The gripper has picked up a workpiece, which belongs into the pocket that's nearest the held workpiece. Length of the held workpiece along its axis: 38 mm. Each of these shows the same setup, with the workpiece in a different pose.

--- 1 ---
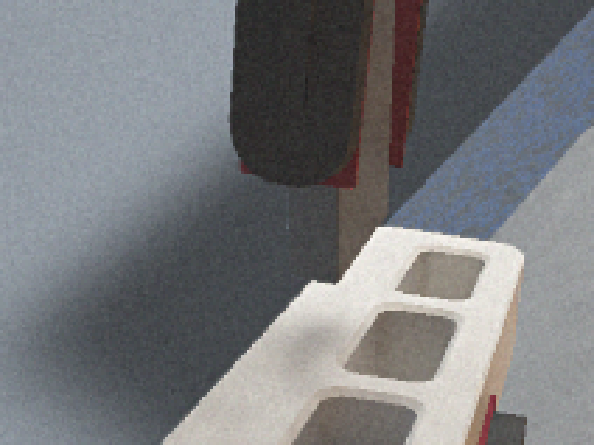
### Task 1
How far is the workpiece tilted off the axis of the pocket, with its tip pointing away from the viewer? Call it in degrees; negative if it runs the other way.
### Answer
11
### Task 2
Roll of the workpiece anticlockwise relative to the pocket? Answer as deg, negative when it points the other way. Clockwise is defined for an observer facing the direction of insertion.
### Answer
-4
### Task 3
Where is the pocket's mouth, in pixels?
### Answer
(404, 338)

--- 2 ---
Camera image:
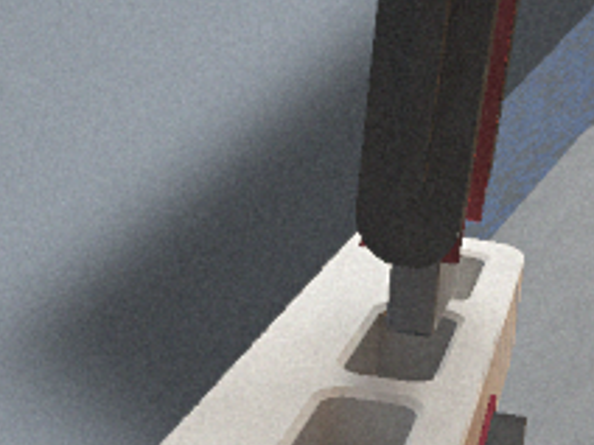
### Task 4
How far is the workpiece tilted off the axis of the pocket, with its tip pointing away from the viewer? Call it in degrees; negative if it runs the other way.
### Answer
0
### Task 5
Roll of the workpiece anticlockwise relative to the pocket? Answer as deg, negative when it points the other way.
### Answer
0
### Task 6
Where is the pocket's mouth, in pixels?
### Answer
(404, 338)

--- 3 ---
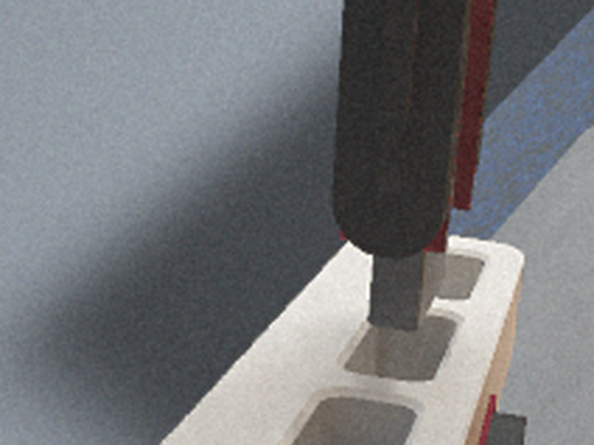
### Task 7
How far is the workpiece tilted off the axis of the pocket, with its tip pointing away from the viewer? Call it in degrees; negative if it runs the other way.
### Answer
0
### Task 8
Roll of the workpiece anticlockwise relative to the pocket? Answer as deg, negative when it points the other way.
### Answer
0
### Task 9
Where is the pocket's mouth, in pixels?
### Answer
(404, 338)

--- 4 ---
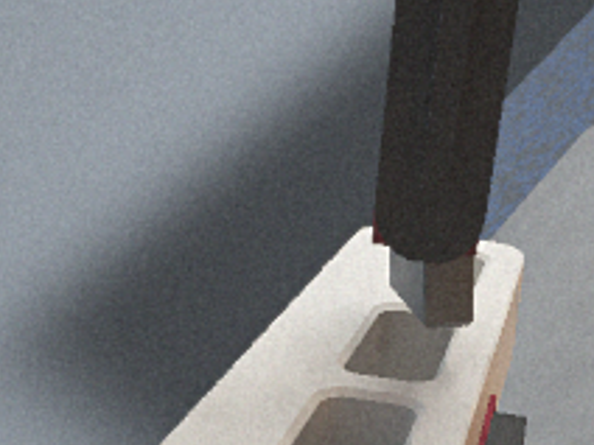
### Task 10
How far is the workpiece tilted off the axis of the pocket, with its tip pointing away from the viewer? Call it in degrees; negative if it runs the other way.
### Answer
-5
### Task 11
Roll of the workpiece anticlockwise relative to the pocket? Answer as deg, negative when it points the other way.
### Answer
23
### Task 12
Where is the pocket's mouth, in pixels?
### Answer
(404, 338)

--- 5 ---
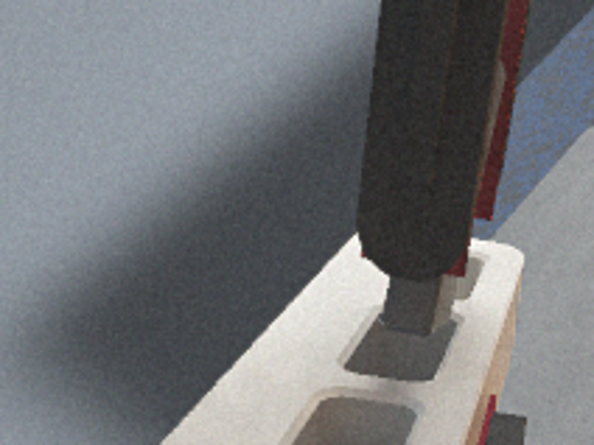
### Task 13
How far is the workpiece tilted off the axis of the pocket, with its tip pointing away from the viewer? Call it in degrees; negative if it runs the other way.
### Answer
-14
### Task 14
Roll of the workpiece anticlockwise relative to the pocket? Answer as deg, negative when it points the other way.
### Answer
0
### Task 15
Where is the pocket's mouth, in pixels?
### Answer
(404, 338)
